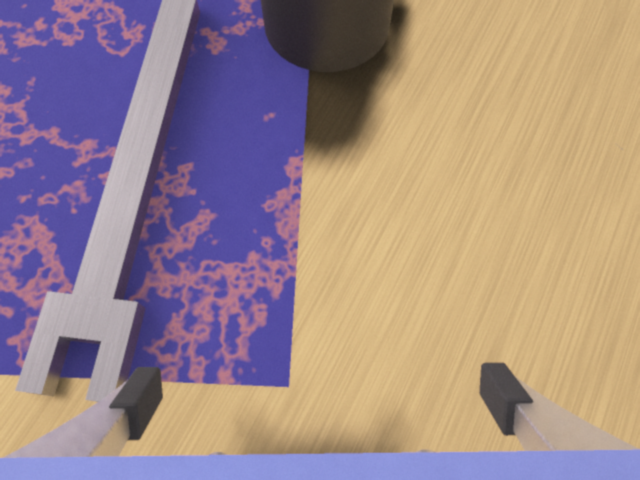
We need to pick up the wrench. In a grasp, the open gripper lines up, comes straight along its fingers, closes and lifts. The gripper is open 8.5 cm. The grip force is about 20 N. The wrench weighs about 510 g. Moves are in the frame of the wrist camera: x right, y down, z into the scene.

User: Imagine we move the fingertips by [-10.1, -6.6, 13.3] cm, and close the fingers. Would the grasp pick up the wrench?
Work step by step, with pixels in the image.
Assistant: Open fingertips: [46, 187] and [208, 185]
Their height above the table: 0.8 cm
Way in: clear.
The fingers overlap it by 0.7 cm from their tips.
Width at the pads: 2.1 cm
Once gripped, the pads press on it about 10° from head-on.
Weight: about 510 g
Center of mass: [130, 185]
The pads can hold that.
Answer: Yes
